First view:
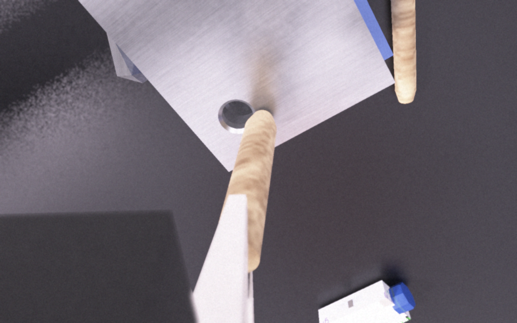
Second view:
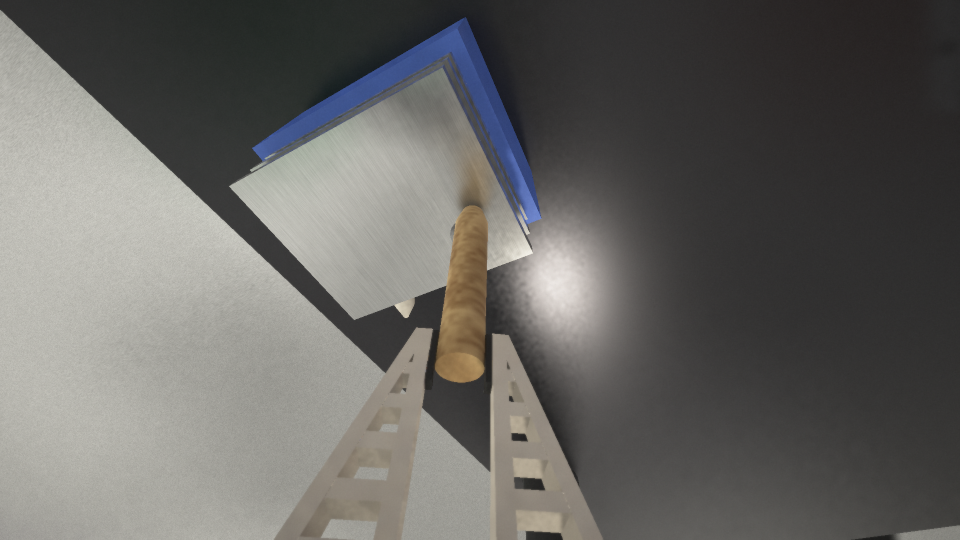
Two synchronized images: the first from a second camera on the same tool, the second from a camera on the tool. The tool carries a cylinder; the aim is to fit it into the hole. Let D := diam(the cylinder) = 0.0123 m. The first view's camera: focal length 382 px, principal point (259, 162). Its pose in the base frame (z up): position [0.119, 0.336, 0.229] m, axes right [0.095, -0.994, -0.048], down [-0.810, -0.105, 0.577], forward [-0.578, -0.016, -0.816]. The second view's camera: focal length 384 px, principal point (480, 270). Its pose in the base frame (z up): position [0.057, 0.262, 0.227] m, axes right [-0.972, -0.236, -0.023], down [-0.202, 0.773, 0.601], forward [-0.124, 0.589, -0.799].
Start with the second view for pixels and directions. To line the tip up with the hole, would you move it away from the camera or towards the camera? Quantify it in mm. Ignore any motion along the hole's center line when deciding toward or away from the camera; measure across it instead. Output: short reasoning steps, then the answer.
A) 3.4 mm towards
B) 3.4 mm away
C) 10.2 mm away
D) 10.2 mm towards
The second view: tip at (472, 214), hole at (469, 235)
The first view: tip at (262, 119), hole at (237, 117)
Let g be the gap along the axis, d the offset away from the second view's camera, and s the offset to the right in the second view
s ≈ 0.7 mm
In the second view it looks -7.9 mm out along the axis: 0.53 g + 0.85 d = -7.9
In the first view it looks 10.1 mm across the axis (right is positive): -0.97 d + 0.26 s = 10.1
Solving: g = 1.5 mm, d = -10.2 mm
Answer: C
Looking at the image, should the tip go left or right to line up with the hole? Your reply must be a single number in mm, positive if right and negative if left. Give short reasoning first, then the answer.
Tip at (472, 214), hole at (469, 235)
Gap along the axis ≈ 1.6 mm
Pushed straight in, it lands at (472, 213)
Its miss has a component of 1.8 px right
Scale that way ≈ 2.5 px/mm
Offset = 1.8 / 2.5 = 0.7 mm
Answer: -0.7
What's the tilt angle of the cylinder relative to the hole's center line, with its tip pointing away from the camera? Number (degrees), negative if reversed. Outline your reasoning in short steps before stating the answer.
If it were straight, the cylinder would be seen about 29° from end-on
It's seen about 32° from end-on
Its back end leans 32 - 29 = 3° away from the camera, so its tip points towards the camera
Answer: -3
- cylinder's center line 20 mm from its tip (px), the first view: (257, 146)
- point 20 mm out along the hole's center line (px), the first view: (231, 143)
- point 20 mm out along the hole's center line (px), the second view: (466, 263)
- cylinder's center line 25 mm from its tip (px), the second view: (469, 254)
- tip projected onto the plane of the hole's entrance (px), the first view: (262, 117)
